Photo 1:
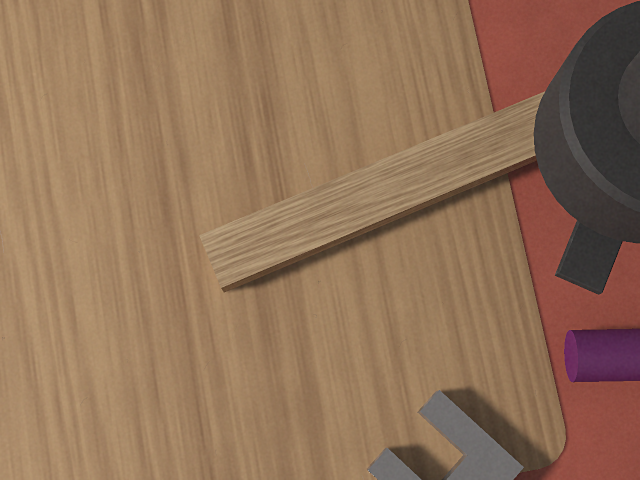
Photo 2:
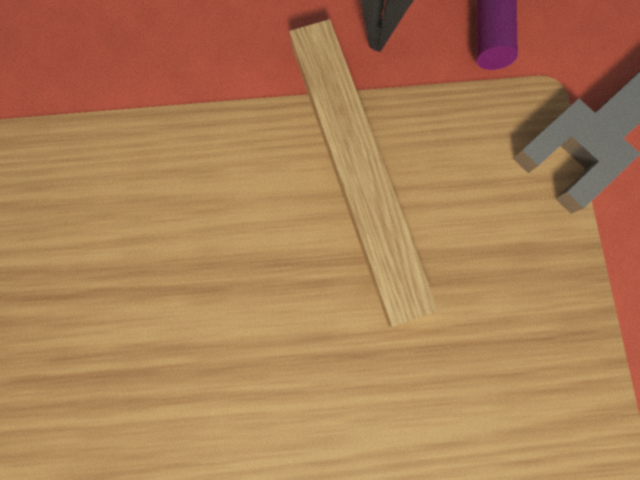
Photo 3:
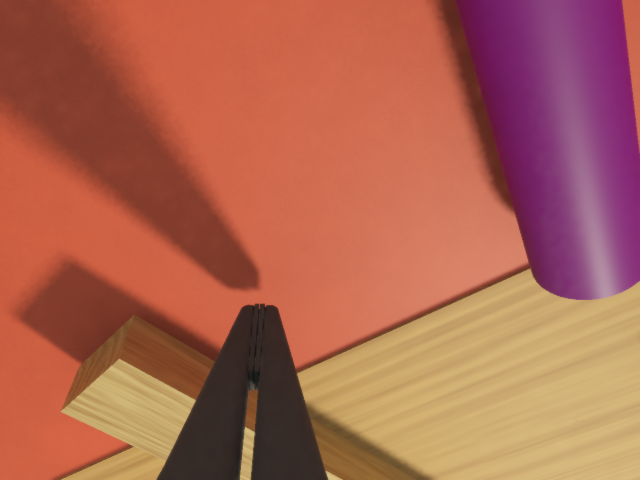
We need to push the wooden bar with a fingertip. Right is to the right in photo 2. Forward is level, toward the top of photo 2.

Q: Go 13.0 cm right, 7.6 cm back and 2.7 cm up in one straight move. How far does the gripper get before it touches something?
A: All the way
